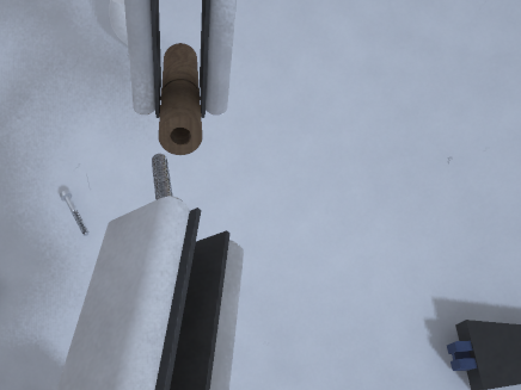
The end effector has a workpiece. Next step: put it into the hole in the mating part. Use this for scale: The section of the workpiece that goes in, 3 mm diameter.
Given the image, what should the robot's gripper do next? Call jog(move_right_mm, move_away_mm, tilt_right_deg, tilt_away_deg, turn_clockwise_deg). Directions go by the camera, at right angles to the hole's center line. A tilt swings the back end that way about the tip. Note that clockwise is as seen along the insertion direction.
jog(4.0, 1.2, -6, -1, 0)
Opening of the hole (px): (180, 136)
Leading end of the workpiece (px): (159, 159)
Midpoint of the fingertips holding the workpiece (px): (176, 234)
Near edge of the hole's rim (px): (180, 127)
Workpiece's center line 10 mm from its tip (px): (163, 192)
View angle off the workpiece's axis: 34.0 degrees
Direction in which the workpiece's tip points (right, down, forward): [-0.11, -0.62, 0.77]
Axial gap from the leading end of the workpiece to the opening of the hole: 10.8 mm
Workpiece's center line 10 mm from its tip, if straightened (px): (157, 191)
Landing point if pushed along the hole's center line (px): (161, 130)
